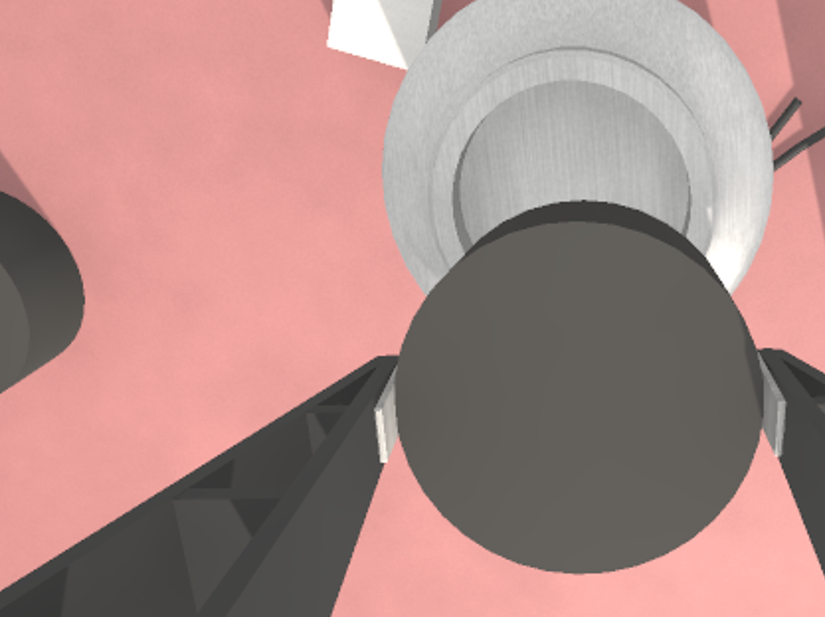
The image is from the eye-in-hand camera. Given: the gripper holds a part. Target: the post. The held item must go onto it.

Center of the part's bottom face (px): (583, 359)
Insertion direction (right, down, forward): [0.06, -0.44, 0.90]
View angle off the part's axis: 15°
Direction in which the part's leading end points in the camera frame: [0.05, -0.34, 0.94]
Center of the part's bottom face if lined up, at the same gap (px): (569, 214)
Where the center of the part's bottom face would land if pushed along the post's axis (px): (584, 348)
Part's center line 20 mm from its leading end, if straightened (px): (578, 401)
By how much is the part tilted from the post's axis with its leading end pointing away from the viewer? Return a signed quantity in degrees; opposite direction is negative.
6
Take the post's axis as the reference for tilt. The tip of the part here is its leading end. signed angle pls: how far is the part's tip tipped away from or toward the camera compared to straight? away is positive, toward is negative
+6°
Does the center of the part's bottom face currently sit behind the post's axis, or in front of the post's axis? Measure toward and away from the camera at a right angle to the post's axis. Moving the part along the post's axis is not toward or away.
Behind
